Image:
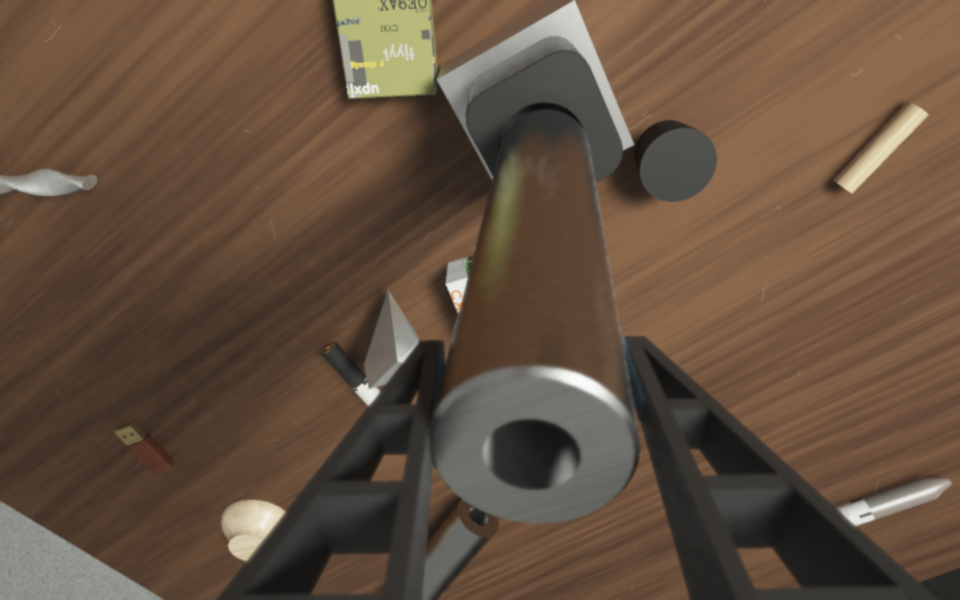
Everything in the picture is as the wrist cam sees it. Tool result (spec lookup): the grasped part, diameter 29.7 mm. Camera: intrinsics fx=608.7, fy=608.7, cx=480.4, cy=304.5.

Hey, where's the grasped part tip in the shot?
(544, 155)
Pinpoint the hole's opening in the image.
(542, 146)
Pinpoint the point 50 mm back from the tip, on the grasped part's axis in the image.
(542, 213)
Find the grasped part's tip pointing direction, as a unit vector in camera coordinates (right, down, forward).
[0.10, -0.51, 0.85]
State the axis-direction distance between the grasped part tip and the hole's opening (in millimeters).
9.5 mm
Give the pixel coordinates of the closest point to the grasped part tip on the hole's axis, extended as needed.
(544, 155)
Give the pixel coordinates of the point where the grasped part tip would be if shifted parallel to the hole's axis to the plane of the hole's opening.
(542, 146)
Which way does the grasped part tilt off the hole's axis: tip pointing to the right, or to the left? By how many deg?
right, 5 degrees
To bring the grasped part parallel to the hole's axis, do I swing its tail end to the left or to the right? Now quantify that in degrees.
right, 5 degrees
